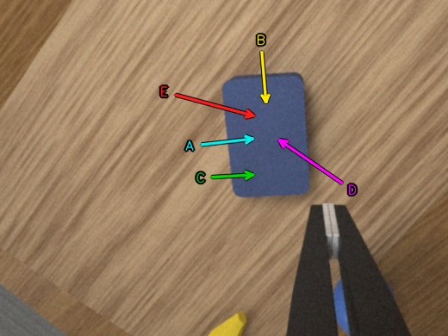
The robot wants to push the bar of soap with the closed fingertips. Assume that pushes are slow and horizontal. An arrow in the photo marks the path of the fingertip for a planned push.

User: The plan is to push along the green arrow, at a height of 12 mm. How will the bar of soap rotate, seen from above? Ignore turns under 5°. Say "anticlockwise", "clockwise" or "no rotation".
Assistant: anticlockwise
